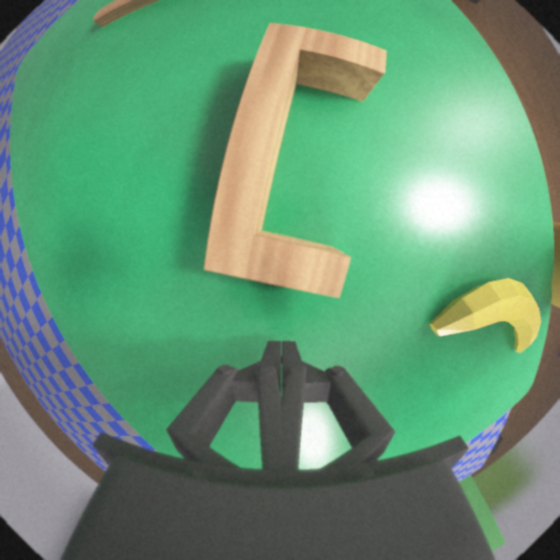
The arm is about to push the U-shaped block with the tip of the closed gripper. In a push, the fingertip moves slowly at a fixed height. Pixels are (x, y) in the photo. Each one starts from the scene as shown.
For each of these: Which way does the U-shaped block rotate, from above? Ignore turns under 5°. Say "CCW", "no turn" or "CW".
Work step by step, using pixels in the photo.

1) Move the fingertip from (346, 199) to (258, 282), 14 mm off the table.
Center of mass: (283, 140)
Looking along the push, its line passes 34 mm left of the center of mass.
Pushing on the left turns it clockwise.
Answer: CW

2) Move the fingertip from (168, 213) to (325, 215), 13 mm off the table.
Center of mass: (283, 140)
Looking along the push, its line passes 29 mm right of the center of mass.
Pushing on the right turns it counterclockwise.
Answer: CCW

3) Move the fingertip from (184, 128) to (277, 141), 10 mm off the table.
Center of mass: (283, 140)
The line of the push goes through the center of mass.
That leaves almost no lever to turn it.
Answer: no turn

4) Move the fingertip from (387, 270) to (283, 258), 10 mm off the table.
Center of mass: (283, 140)
Looking along the push, its line passes 48 mm left of the center of mass.
Pushing on the left turns it clockwise.
Answer: CW

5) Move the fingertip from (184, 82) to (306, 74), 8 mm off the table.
Center of mass: (283, 140)
Looking along the push, its line passes 39 mm left of the center of mass.
Pushing on the left turns it clockwise.
Answer: CW
